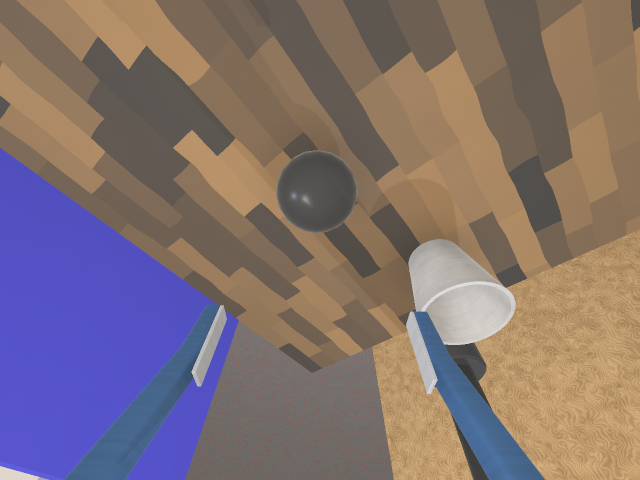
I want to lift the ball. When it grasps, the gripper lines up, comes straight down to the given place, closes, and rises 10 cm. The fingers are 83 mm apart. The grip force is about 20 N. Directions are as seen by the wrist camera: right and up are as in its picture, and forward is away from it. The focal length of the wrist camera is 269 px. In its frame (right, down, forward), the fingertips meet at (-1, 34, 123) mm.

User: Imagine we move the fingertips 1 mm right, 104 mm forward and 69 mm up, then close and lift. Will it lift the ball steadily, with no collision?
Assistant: Yes

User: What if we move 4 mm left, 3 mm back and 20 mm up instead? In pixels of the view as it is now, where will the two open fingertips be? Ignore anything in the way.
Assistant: (214, 269) and (401, 275)

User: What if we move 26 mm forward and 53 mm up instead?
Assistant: (242, 203) and (392, 209)

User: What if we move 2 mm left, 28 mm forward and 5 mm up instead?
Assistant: (239, 290) and (388, 295)

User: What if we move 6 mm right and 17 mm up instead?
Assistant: (238, 273) and (420, 279)

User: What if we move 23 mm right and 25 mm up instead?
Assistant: (276, 256) and (458, 262)

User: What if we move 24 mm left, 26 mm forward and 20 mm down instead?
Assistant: (199, 336) and (349, 340)

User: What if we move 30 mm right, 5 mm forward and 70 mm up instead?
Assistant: (293, 161) and (467, 167)

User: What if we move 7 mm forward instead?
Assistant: (230, 308) and (402, 313)
